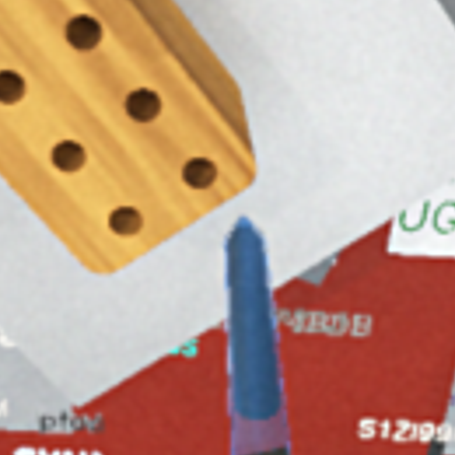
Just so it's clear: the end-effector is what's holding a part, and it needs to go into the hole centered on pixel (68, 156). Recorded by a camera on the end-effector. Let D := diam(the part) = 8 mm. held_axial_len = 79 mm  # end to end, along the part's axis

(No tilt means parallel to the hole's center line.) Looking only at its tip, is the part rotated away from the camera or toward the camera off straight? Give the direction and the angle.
Toward the camera, 5°
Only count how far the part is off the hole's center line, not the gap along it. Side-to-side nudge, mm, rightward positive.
-37 mm
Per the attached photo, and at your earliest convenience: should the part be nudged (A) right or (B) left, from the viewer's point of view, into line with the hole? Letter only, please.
B
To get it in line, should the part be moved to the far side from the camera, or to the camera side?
To the far side from the camera, 8 mm.
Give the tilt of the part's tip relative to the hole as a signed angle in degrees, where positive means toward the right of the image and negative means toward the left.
+2°
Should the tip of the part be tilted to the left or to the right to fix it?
The tip should be tilted to the left.
